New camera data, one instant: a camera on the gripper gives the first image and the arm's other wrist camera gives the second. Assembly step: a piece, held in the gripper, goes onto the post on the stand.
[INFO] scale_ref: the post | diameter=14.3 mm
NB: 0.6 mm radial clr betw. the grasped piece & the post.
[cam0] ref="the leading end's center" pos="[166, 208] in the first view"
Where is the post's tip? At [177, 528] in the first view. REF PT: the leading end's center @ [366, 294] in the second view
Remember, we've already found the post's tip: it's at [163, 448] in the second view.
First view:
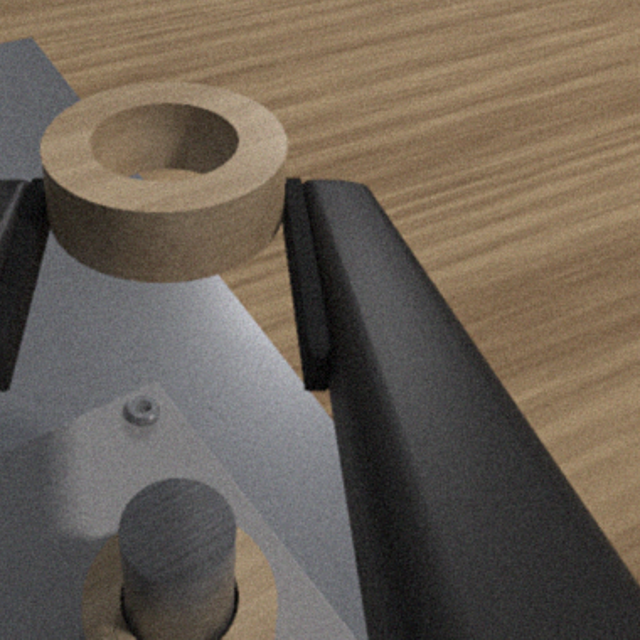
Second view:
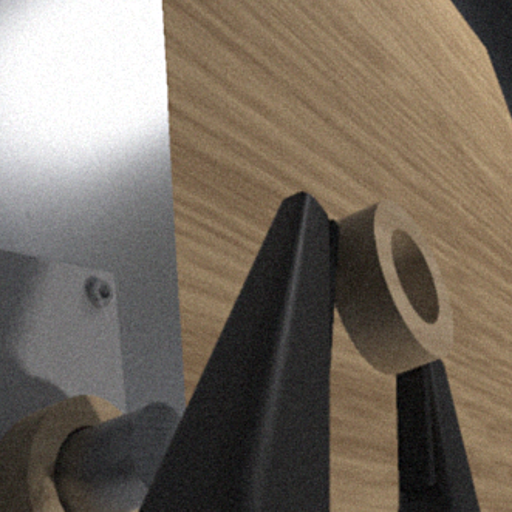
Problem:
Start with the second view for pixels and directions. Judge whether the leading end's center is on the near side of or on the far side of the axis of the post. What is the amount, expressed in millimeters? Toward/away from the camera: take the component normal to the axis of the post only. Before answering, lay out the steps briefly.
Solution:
The second view: leading end at [366, 294], post at [163, 448]
The first view: leading end at [166, 208], post at [177, 528]
Let g be the gap along the axis, d the offset away from the second view's camera, and s the offset downward in the second view
s ≈ -10.7 mm
In the second view it looks 34.8 mm out along the axis: 0.78 g + 0.63 d + 0.03 s = 34.8
In the first view it looks -0.1 mm across the axis (right is positive): 0.73 d + 0.69 s = -0.1
Solving: g = 37.0 mm, d = 10.0 mm
Final answer: 10.0 mm to the far side
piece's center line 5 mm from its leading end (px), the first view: [165, 170]
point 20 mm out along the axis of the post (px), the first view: [173, 417]
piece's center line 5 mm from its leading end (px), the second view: [394, 283]
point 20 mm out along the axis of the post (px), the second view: [268, 409]
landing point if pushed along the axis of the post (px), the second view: [182, 369]
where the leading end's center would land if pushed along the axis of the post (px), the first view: [173, 430]
